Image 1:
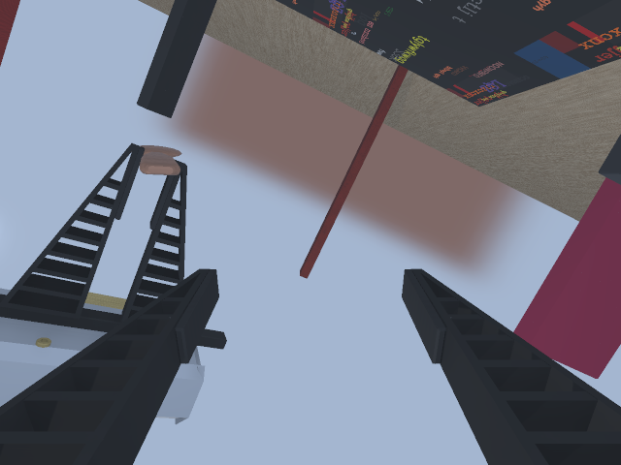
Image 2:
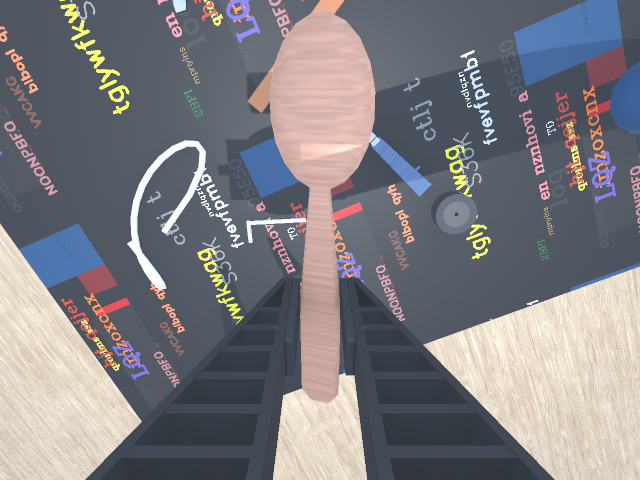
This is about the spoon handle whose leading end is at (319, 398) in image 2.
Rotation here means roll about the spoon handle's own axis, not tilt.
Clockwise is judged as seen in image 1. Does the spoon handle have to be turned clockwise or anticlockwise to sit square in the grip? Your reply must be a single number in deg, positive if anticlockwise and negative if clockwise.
-19

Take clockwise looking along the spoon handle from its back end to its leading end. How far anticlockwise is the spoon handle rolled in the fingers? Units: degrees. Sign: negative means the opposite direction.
-19
